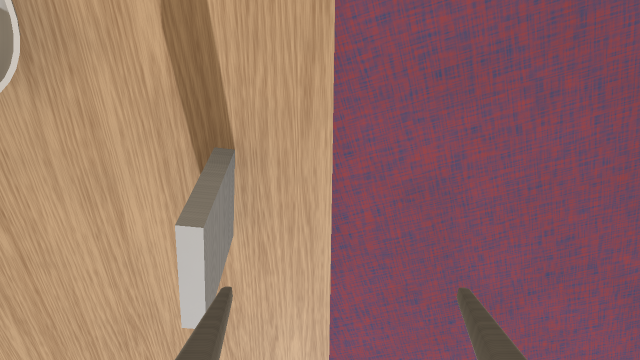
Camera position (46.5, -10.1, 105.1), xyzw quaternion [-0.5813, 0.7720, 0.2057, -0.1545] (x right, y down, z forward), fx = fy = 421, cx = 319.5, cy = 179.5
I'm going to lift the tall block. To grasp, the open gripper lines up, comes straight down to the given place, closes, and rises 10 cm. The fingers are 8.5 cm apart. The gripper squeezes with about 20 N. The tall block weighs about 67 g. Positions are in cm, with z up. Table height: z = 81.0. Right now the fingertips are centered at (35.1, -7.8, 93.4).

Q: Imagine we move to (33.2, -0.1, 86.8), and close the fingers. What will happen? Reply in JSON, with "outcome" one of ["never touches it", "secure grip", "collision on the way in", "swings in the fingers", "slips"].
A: {"outcome": "secure grip"}

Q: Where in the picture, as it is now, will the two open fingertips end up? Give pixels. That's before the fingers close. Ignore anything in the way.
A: (139, 258) and (290, 259)

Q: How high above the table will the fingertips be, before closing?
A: 5.8 cm

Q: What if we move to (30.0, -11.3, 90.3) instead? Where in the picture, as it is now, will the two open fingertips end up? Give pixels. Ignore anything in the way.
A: (350, 304) and (523, 305)

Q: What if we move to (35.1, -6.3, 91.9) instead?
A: (207, 271) and (412, 272)

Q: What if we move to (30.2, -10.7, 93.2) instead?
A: (341, 355) and (539, 356)

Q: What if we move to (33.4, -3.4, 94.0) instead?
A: (145, 356) and (357, 357)

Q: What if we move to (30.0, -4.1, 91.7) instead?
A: (207, 356) and (383, 356)

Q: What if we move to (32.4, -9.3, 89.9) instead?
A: (297, 272) and (475, 273)

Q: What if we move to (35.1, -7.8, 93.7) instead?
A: (231, 296) and (459, 297)
